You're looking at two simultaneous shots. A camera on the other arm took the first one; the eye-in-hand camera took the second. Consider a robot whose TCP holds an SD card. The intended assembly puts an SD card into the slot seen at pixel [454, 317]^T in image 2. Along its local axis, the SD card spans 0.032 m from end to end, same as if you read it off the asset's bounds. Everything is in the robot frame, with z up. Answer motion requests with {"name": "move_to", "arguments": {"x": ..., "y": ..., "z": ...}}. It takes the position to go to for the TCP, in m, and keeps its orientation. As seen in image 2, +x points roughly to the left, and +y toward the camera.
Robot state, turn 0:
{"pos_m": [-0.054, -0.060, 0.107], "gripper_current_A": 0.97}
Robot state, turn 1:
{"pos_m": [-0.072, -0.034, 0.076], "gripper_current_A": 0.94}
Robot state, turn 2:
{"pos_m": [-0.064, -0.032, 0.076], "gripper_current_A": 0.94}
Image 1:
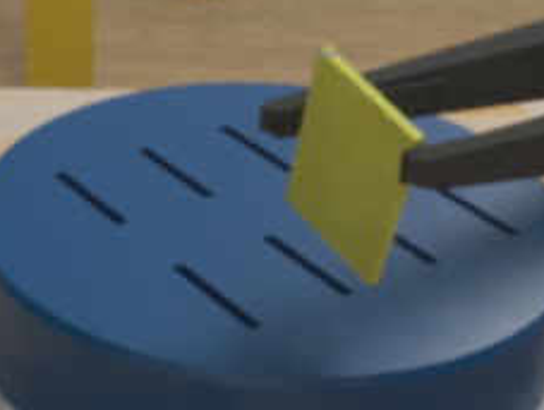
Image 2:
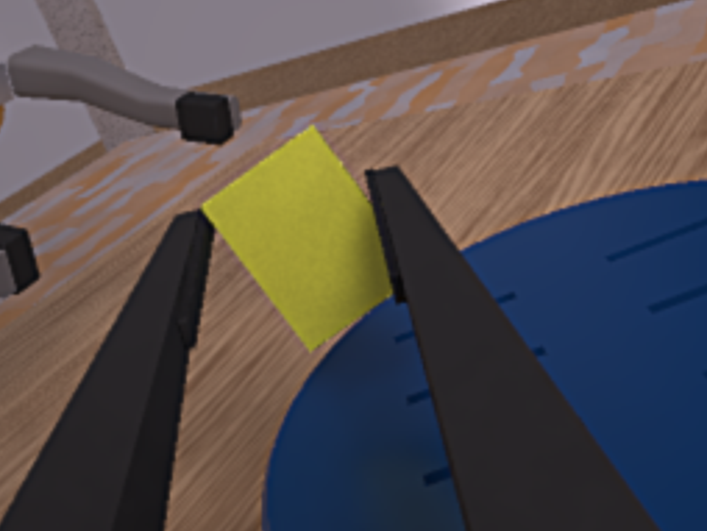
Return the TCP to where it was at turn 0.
{"name": "move_to", "arguments": {"x": -0.054, "y": -0.060, "z": 0.107}}

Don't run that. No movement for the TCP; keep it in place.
{"name": "move_to", "arguments": {"x": -0.064, "y": -0.032, "z": 0.076}}

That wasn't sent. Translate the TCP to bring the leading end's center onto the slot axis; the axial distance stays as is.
{"name": "move_to", "arguments": {"x": -0.077, "y": -0.046, "z": 0.076}}
